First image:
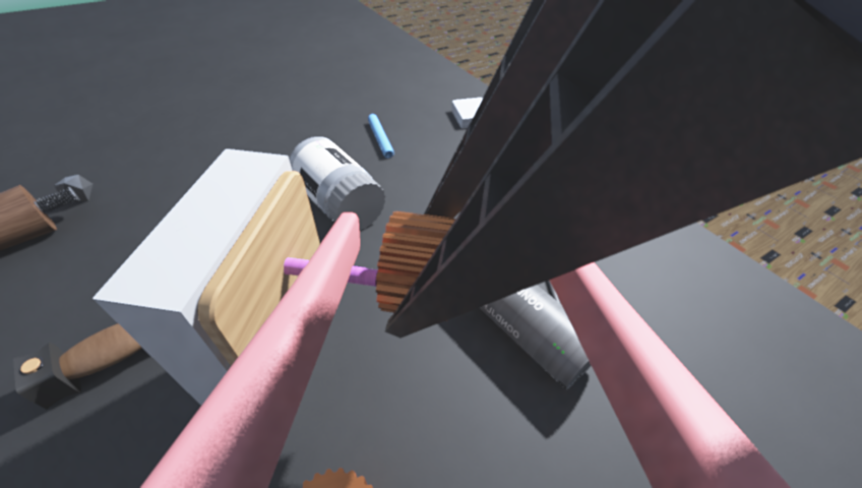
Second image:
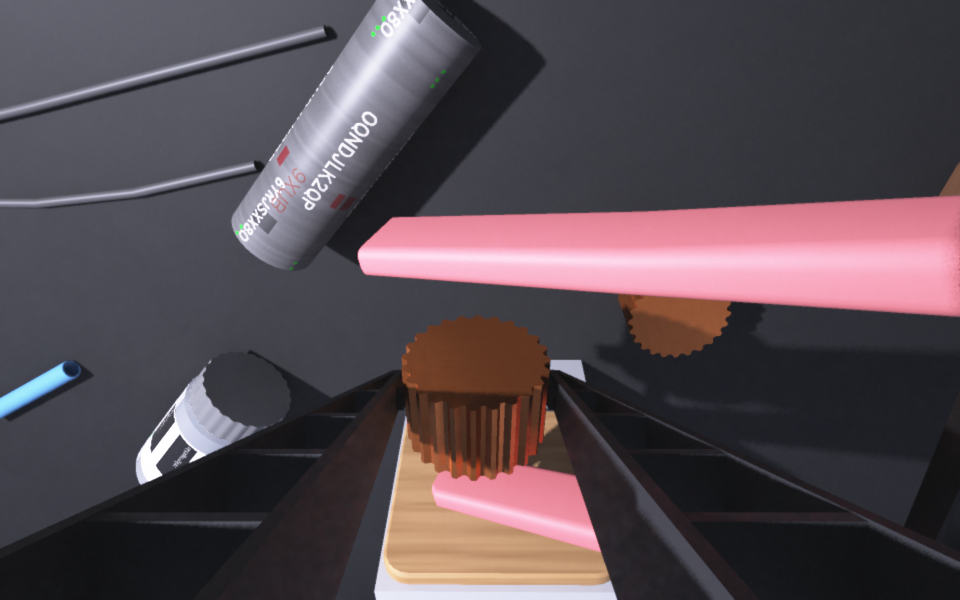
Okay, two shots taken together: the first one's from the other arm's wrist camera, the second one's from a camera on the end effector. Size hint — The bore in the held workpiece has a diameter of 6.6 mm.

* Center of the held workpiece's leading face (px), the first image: x=390, y=260
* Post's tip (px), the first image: x=377, y=278
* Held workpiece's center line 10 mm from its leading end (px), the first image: x=417, y=264
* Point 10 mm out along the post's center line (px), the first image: x=403, y=281
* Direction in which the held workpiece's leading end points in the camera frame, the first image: [-0.98, -0.13, 0.12]
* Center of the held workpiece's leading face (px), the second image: x=476, y=425
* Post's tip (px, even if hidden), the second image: x=480, y=413
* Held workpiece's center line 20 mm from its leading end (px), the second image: x=476, y=366
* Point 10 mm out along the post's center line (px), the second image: x=479, y=386
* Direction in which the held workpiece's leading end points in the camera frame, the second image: [0.00, 0.83, 0.56]
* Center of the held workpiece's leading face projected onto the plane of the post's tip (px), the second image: x=476, y=439
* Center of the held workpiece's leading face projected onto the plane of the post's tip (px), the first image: x=375, y=259

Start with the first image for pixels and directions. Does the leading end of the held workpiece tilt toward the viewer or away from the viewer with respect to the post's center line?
Away

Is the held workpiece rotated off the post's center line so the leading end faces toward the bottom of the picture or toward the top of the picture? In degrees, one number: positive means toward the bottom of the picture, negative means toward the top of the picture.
-1

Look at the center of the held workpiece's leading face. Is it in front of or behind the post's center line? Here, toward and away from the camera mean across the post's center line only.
In front

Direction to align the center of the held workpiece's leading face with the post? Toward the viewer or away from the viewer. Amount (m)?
Away, 0.0074 m

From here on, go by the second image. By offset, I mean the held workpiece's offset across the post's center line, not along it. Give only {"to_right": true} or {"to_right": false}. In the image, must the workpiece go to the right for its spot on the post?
{"to_right": true}

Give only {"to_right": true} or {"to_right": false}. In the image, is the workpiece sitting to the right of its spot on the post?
{"to_right": false}
